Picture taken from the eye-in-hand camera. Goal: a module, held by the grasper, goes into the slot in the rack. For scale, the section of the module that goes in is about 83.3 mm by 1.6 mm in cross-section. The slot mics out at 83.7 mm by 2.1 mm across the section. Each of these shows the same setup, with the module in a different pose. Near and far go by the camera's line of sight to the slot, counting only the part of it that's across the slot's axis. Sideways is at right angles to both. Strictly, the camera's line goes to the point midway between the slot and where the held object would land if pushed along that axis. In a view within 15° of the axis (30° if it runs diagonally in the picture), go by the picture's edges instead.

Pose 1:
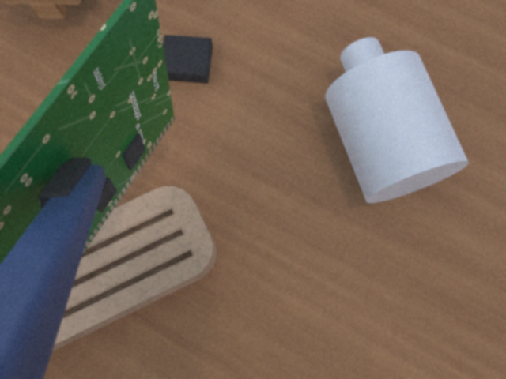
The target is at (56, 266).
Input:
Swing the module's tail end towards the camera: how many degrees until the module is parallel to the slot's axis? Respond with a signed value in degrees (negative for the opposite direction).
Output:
-4.7
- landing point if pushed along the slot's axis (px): (119, 245)

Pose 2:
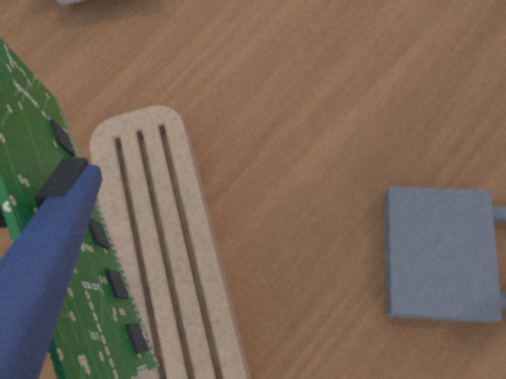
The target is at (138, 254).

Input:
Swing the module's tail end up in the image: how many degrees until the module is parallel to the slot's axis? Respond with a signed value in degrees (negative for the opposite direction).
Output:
4.7
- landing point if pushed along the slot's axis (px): (120, 238)

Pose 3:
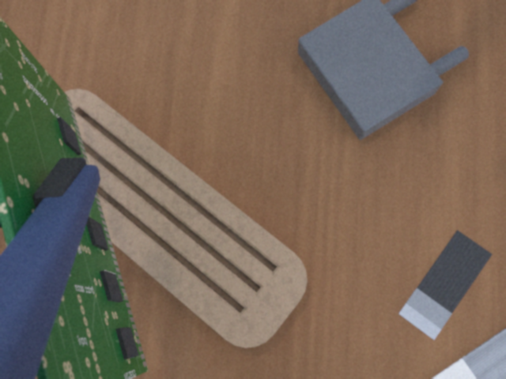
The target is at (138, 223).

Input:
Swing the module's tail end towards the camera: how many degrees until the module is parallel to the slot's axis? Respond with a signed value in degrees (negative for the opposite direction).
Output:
-1.2
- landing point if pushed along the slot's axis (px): (118, 231)

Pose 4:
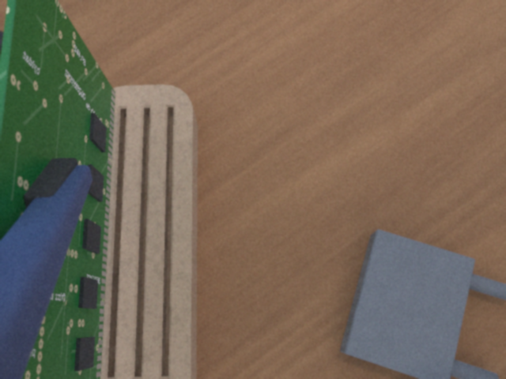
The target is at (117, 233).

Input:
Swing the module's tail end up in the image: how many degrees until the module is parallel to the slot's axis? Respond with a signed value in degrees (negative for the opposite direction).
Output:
0.0
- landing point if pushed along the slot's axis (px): (117, 233)

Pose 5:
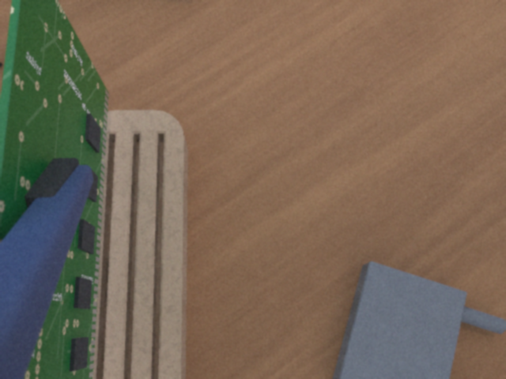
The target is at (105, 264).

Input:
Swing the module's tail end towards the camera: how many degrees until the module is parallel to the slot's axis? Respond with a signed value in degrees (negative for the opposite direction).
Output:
-0.2
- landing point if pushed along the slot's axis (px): (107, 232)

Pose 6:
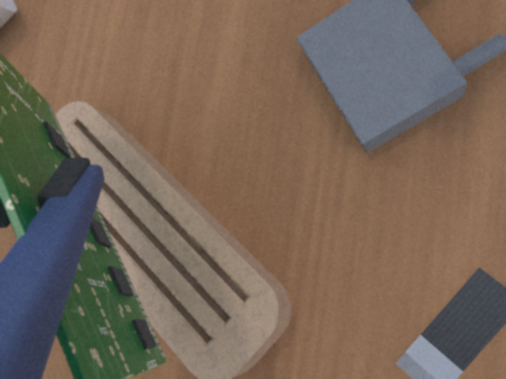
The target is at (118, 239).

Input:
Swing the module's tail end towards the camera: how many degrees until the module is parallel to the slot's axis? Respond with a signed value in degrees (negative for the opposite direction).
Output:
-17.7
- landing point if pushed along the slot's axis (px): (123, 230)
